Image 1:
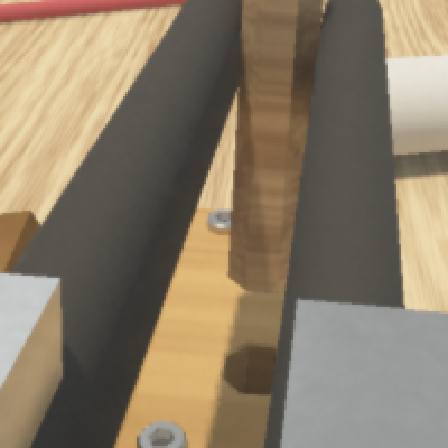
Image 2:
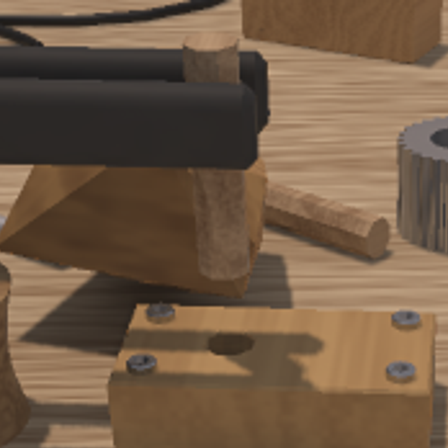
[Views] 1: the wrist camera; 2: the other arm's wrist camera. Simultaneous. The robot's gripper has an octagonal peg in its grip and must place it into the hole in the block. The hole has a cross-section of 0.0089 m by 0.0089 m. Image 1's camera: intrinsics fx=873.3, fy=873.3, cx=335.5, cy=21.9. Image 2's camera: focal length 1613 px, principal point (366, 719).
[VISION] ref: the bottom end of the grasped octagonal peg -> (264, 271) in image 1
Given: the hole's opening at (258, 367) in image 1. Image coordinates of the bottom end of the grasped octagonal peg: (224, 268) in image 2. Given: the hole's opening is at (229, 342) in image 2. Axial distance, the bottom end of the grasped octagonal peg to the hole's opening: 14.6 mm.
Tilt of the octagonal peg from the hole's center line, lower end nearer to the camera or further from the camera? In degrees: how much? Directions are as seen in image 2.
0 deg
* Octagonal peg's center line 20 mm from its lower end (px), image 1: (275, 124)
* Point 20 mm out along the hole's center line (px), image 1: (267, 233)
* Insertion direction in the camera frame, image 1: [-0.08, 0.94, 0.32]
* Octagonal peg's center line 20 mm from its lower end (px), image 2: (217, 159)
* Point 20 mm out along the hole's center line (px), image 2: (222, 240)
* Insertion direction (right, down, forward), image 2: [0.00, 0.76, 0.65]
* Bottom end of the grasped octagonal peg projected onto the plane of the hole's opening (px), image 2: (229, 342)
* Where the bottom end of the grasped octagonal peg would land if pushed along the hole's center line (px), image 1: (258, 367)
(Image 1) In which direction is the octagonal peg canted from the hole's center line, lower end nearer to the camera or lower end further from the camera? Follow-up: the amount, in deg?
0 deg
